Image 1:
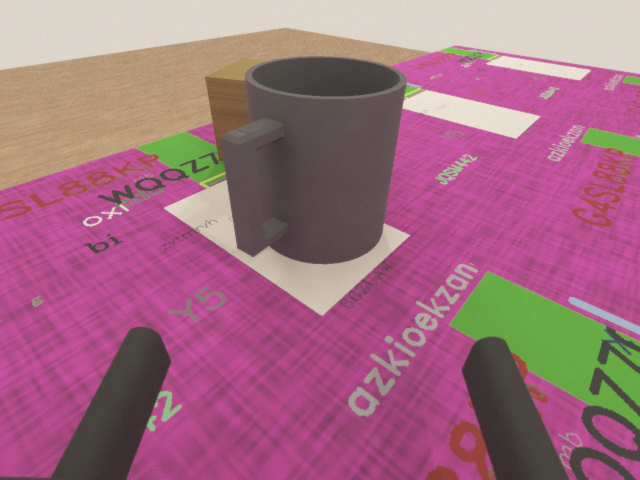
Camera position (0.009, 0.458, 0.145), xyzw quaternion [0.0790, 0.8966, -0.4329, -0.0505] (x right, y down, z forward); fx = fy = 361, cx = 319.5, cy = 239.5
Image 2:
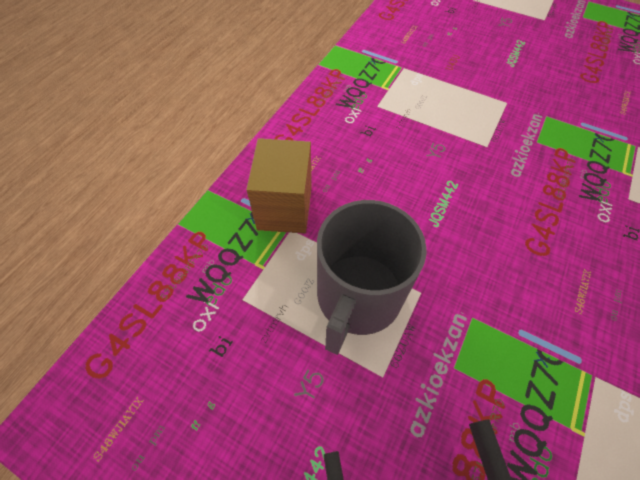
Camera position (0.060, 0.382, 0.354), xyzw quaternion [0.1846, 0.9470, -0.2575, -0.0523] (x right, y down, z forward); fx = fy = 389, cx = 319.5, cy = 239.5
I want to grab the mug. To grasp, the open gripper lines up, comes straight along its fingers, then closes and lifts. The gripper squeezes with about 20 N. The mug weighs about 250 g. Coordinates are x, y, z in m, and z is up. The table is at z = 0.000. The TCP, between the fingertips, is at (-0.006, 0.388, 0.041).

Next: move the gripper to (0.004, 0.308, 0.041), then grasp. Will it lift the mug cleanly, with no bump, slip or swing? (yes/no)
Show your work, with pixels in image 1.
Open fingertips: (167, 215) and (368, 221)
Their height above the table: 0.041 m
Way in: clear.
The fingers overlap it by 0.005 m from their tips.
They only catch its edge, so the first finger pushes it aside.
Answer: no
